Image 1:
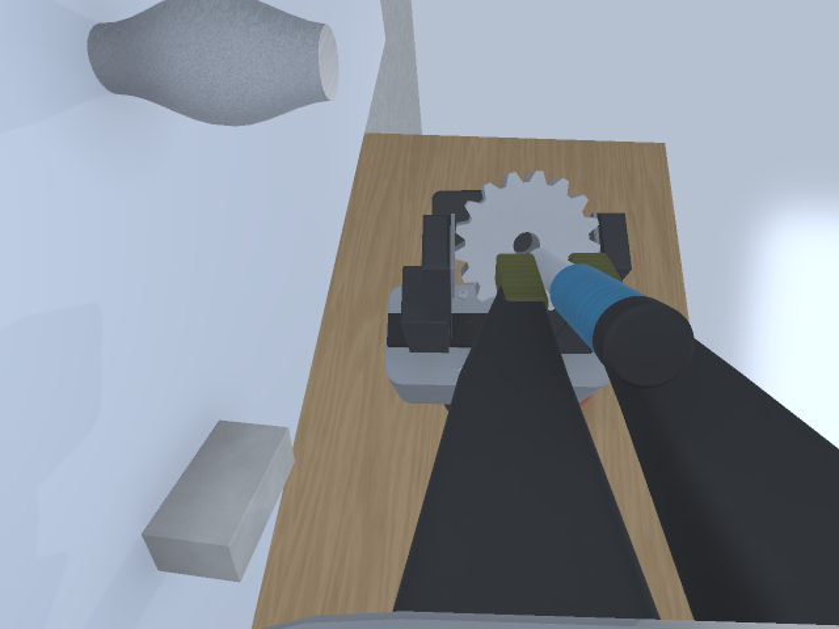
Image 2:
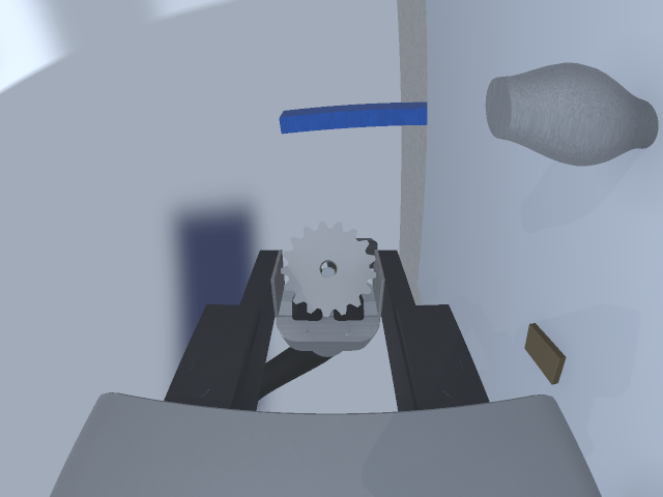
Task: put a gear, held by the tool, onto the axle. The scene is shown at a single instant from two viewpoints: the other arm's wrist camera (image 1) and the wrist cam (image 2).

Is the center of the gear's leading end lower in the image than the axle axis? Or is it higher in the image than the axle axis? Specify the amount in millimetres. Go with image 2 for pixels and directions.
1.6 mm higher
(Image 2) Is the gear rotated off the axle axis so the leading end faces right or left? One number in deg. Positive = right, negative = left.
0.8
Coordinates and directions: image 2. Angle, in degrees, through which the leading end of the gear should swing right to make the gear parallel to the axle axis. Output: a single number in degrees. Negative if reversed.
-0.8
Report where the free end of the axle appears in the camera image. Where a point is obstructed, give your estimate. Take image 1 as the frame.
(540, 262)
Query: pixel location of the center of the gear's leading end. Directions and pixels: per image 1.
(526, 245)
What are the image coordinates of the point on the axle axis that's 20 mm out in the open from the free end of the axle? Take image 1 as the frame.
(528, 252)
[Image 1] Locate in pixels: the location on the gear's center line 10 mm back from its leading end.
(522, 242)
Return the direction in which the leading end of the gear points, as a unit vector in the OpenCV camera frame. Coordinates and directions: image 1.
[-0.07, 0.24, -0.97]
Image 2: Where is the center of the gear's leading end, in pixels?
(328, 269)
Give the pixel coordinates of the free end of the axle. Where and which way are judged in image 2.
(328, 273)
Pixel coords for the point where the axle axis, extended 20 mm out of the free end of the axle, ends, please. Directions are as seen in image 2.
(328, 273)
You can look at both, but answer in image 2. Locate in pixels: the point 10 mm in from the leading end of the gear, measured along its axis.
(328, 269)
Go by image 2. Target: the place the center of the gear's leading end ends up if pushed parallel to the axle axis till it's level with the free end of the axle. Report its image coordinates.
(328, 270)
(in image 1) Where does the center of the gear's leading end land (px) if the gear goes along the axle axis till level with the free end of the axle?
(541, 255)
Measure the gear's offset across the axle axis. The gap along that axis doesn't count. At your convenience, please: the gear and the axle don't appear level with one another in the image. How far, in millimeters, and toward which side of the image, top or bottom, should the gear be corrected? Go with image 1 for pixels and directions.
Toward the bottom, 1.6 mm
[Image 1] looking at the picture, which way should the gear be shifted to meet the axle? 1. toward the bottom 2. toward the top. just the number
1
